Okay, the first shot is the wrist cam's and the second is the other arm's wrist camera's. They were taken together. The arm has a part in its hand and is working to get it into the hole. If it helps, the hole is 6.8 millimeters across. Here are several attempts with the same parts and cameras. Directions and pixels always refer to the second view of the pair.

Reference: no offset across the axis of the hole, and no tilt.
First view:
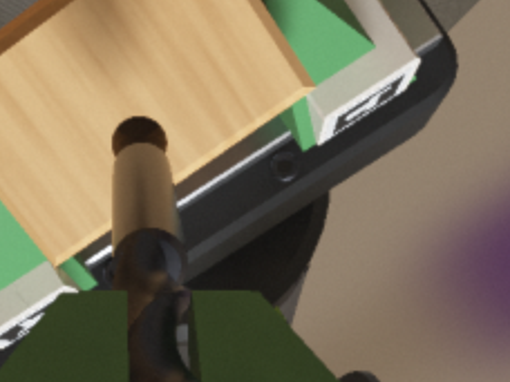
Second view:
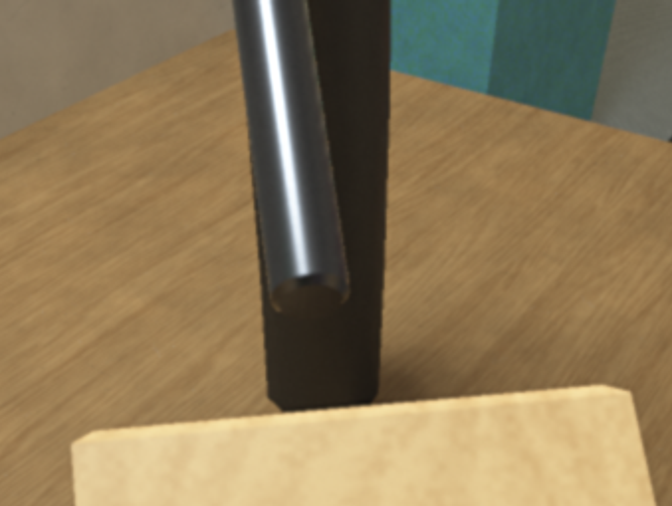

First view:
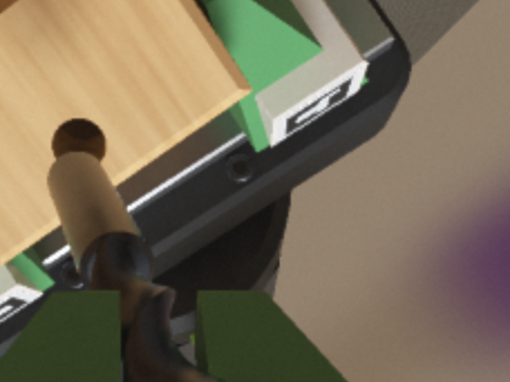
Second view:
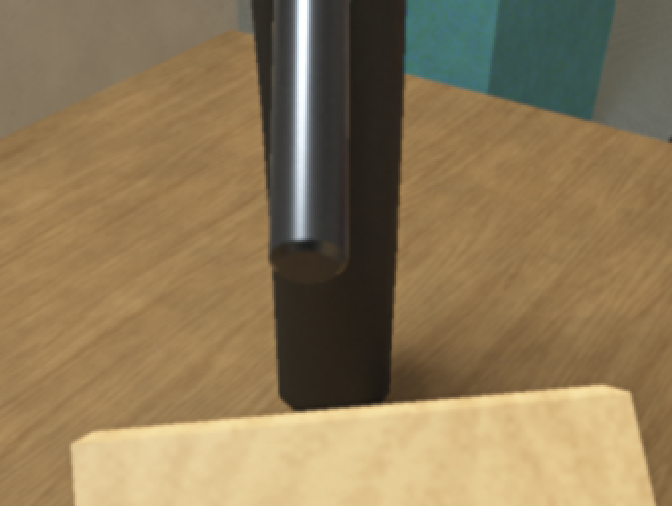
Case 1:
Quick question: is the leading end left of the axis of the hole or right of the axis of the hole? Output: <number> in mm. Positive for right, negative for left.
0

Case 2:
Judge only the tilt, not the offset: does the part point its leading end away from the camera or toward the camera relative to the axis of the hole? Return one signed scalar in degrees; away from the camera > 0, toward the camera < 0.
3.2
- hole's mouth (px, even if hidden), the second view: (330,441)
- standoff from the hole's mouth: 15 mm
